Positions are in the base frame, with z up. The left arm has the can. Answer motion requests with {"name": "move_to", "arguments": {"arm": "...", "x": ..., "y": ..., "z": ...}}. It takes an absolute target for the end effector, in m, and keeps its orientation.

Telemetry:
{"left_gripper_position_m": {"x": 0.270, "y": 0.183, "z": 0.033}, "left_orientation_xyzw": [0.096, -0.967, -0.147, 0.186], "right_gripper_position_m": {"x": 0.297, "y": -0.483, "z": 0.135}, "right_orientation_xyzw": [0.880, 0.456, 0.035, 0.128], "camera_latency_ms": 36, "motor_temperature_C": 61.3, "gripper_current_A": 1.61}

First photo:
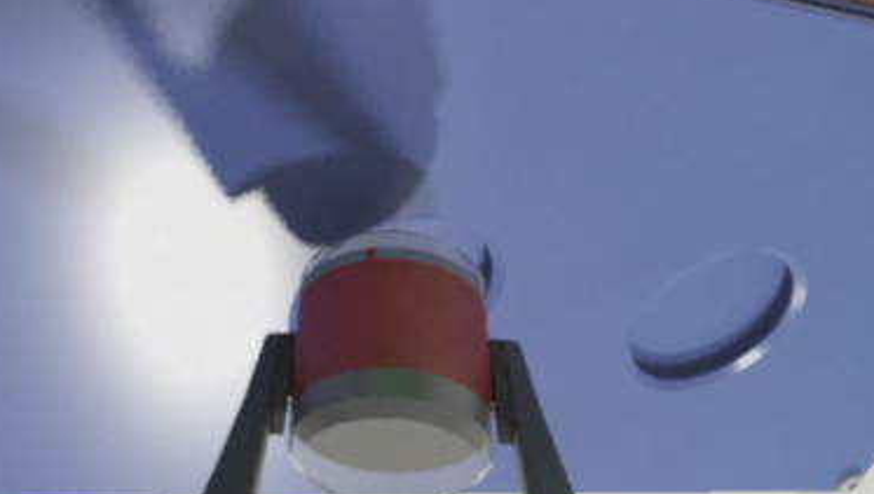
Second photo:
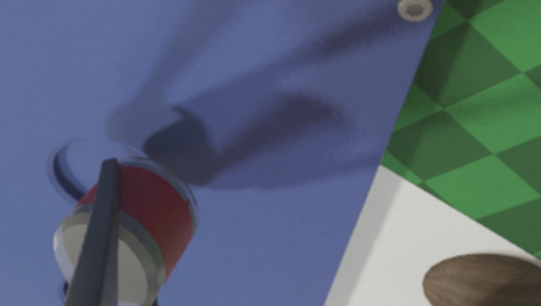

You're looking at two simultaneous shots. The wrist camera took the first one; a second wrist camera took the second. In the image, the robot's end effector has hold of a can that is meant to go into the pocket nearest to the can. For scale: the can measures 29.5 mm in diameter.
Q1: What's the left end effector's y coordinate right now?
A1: 0.183
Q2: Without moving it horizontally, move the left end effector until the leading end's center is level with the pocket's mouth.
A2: {"name": "move_to", "arguments": {"arm": "left", "x": 0.270, "y": 0.183, "z": 0.021}}
